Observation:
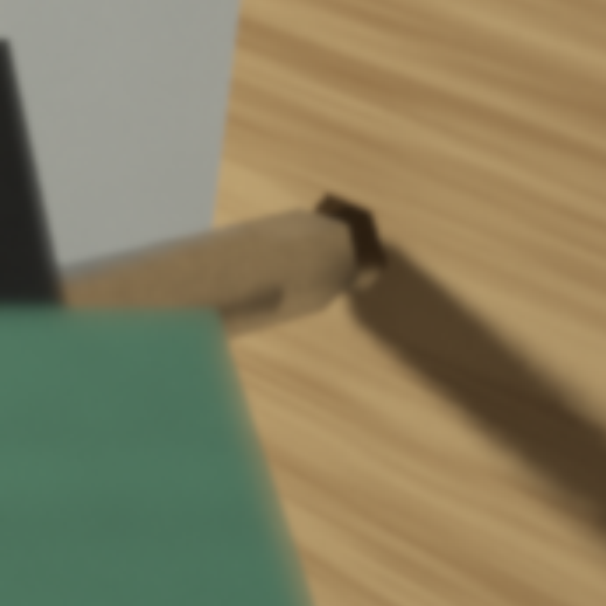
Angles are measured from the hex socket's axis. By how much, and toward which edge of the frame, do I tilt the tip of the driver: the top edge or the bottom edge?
4° toward the top edge
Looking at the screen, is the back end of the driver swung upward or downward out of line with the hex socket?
upward
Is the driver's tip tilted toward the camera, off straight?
No.
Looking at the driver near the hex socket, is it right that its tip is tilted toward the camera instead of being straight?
No
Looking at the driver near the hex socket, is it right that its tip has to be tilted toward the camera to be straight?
Yes
